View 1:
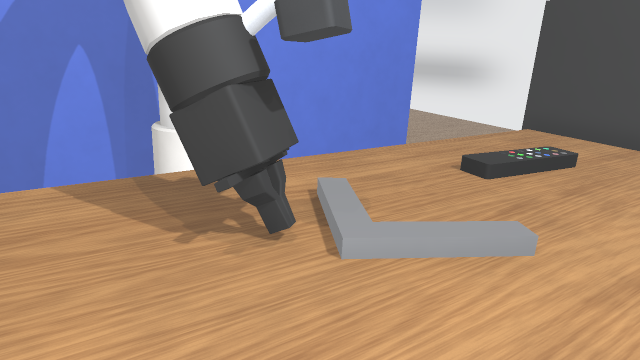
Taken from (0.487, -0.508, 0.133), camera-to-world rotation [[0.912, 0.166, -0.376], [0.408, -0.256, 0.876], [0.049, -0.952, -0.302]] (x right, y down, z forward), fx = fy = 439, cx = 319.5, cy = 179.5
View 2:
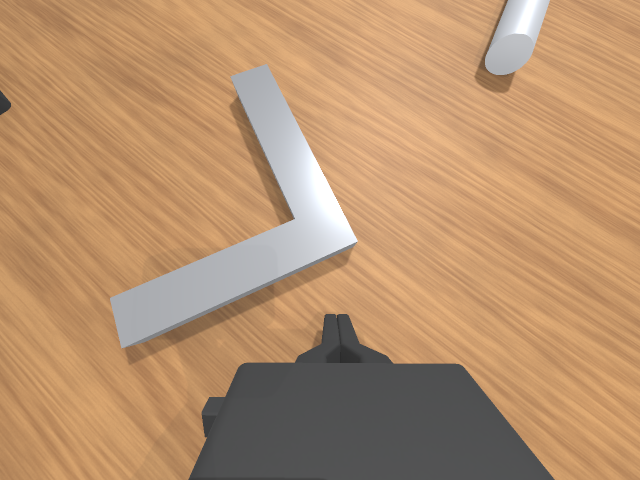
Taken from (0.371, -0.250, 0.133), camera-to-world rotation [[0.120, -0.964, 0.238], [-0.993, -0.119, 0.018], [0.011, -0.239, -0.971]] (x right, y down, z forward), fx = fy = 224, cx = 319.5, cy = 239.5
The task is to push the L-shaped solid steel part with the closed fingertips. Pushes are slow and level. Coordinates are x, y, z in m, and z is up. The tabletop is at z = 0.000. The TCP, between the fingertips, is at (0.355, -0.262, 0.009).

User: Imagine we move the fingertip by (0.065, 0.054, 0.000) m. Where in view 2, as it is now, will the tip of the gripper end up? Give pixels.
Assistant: (256, 201)

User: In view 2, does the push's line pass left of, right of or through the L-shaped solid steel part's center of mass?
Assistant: Through it

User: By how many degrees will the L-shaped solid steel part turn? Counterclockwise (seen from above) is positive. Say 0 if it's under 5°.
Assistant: 0

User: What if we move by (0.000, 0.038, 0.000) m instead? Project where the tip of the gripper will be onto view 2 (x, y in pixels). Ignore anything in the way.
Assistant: (264, 319)
